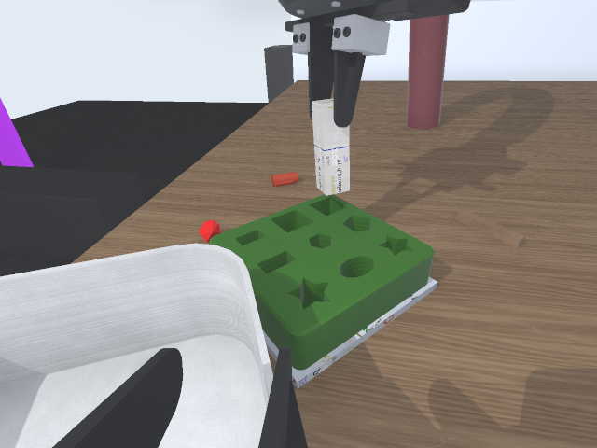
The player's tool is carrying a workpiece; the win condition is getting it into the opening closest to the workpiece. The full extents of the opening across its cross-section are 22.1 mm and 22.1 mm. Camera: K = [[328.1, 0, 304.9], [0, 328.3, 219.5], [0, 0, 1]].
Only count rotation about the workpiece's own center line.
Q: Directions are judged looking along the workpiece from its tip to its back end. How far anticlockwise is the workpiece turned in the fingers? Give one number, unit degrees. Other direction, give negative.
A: 18
